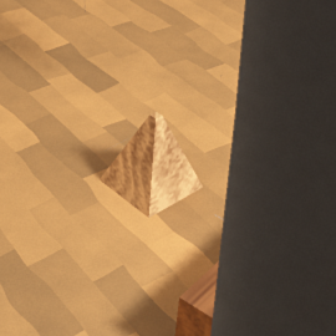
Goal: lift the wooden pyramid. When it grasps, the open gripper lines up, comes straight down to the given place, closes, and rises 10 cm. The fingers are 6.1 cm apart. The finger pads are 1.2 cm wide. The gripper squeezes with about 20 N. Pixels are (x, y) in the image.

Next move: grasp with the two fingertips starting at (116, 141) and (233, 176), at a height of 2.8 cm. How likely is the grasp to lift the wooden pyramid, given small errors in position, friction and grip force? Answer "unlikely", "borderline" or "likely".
borderline
